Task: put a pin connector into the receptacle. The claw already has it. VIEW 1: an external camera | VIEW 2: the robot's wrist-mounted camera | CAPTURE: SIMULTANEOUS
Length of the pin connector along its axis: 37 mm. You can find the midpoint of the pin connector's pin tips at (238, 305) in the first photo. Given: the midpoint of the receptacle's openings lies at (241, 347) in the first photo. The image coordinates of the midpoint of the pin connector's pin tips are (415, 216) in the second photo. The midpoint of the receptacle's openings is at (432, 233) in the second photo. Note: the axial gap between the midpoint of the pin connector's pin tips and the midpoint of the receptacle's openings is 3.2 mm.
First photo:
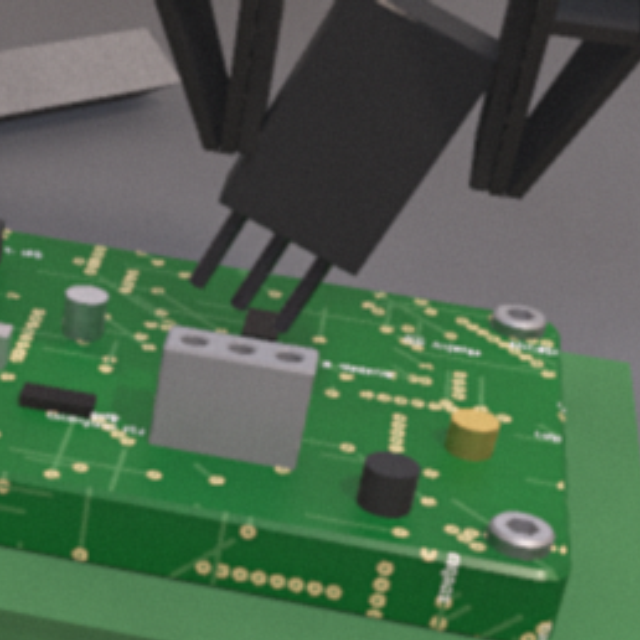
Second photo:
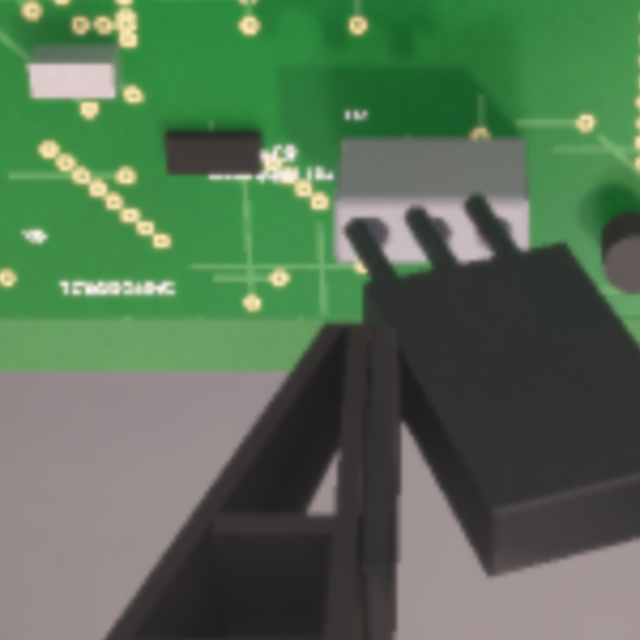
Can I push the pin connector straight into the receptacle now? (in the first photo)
No. Tilt the pin connector's back end 21° to the left and 8° away from the viewer, pivoting on its tip. Shift the pin connector 1 mm to the right and 3 mm toward the viewer. Then push it straight in.
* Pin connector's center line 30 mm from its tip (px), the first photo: (389, 75)
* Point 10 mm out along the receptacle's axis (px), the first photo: (257, 260)
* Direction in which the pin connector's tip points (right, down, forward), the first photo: [-0.38, 0.65, 0.65]
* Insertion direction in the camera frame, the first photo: [-0.07, 0.84, 0.54]
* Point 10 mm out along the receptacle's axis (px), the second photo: (430, 294)
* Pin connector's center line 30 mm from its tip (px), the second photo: (562, 449)
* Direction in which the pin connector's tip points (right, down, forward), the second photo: [-0.36, -0.56, 0.75]
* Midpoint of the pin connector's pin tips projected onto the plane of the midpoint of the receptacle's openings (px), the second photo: (416, 197)
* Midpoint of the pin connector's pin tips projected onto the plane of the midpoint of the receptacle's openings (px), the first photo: (233, 332)
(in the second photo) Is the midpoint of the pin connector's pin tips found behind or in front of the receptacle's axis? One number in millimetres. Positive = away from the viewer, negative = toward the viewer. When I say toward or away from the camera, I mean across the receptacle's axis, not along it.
-3
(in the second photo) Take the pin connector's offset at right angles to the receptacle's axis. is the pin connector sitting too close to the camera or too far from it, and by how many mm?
too close to the camera, 3 mm
